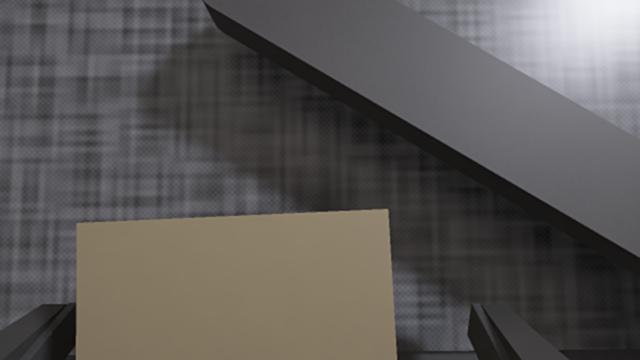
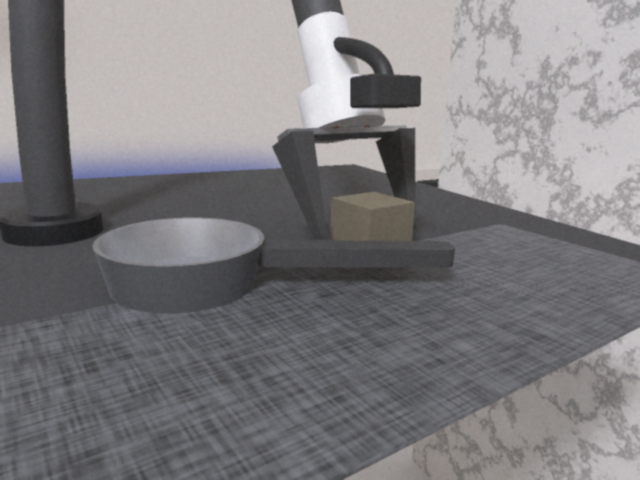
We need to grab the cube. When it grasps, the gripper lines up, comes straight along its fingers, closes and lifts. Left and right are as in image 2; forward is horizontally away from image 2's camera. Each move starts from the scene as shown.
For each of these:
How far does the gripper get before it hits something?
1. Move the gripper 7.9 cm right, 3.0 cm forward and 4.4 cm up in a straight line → About 2.7 cm
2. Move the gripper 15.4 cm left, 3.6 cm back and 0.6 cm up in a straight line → About 1.8 cm
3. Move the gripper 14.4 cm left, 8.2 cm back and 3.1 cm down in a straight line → About 1.8 cm
